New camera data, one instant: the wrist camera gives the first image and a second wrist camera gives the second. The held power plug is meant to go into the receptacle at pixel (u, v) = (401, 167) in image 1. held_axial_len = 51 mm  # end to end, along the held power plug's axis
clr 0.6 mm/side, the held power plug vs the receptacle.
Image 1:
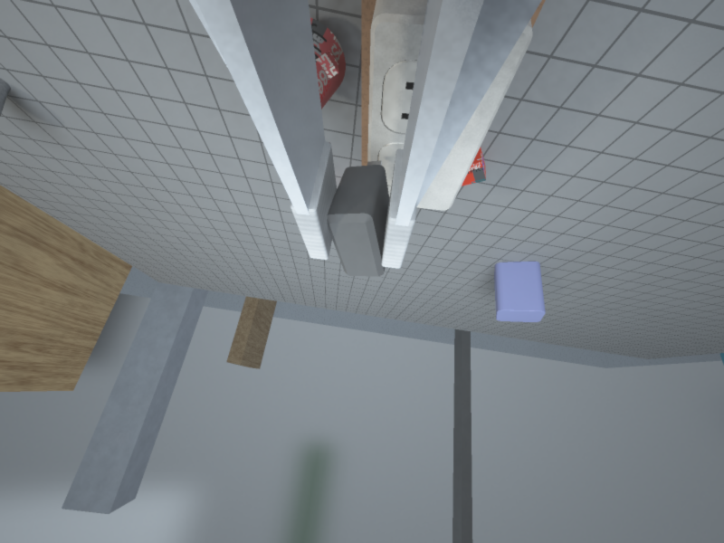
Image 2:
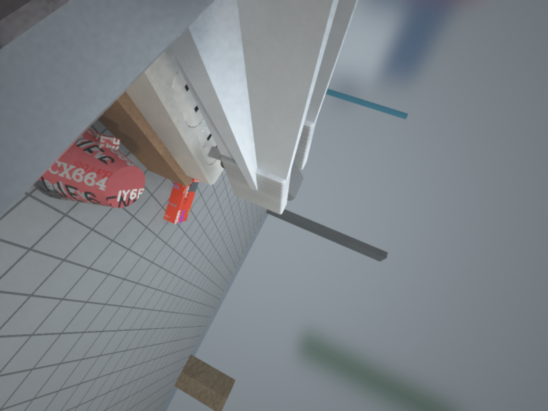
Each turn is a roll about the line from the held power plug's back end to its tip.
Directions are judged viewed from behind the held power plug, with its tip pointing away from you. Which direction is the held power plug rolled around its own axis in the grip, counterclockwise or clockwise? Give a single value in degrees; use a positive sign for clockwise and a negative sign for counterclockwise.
-14

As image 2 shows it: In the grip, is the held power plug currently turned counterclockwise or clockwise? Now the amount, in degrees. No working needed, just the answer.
counterclockwise, 14 degrees

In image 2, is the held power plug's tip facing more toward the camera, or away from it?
away

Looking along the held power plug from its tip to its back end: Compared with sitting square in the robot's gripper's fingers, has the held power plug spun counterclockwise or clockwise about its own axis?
clockwise
